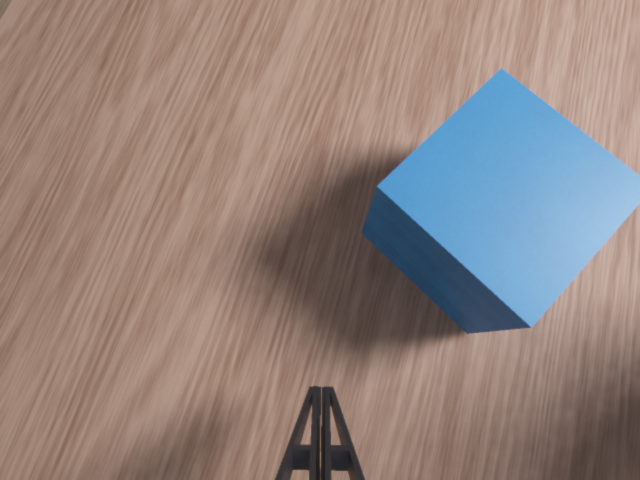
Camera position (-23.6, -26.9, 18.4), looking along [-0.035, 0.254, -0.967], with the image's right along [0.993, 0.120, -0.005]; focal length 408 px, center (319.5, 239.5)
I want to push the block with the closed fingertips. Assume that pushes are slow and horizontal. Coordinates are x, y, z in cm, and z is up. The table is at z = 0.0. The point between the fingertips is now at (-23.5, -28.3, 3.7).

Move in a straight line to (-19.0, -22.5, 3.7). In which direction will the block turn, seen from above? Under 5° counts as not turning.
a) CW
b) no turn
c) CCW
b

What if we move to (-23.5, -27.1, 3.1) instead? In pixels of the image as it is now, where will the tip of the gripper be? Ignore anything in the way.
(325, 354)

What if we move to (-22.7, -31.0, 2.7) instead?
(335, 472)

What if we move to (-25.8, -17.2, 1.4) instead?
(300, 128)

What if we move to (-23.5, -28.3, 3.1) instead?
(321, 389)

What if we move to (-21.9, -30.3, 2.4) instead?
(358, 451)

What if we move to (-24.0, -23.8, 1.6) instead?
(321, 270)
